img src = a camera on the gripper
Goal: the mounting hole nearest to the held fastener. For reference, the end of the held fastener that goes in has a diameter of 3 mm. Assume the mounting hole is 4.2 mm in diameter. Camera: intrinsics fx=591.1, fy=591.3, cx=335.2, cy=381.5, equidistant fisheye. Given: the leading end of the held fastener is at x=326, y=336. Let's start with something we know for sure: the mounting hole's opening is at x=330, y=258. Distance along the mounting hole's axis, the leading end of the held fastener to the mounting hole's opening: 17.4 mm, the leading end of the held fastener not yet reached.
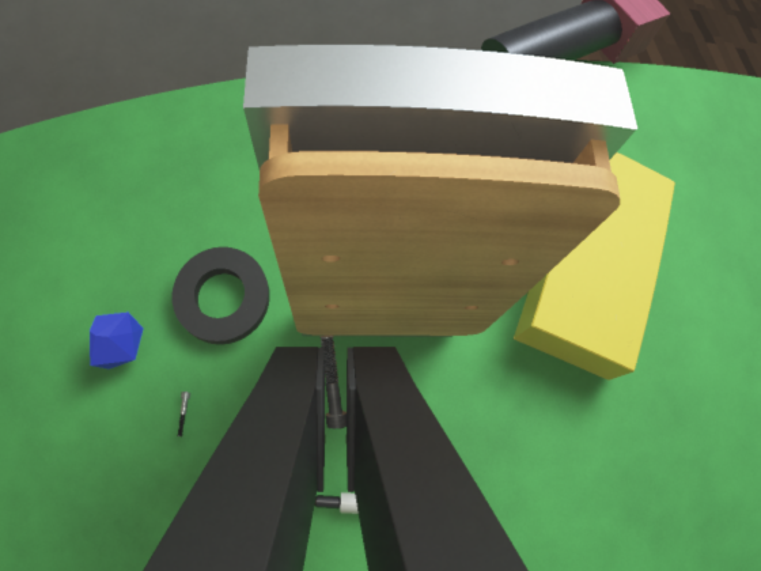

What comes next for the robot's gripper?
Swing the held fastener's rear end 6.9° left and 20.2° closer to the camera, pivoting on its tip. Shift the held fastener 0.8 mm right. Then guide it straight in.

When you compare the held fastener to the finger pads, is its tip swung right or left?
left
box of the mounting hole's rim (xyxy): [321, 255, 340, 261]
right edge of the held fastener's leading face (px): x=333, y=335
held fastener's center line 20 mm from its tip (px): x=337, y=426
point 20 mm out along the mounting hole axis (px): x=330, y=348
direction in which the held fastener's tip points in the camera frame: [-0.12, -0.97, -0.22]
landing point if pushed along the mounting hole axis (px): x=326, y=258
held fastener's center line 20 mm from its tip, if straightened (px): x=326, y=430
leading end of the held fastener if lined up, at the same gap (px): x=330, y=336
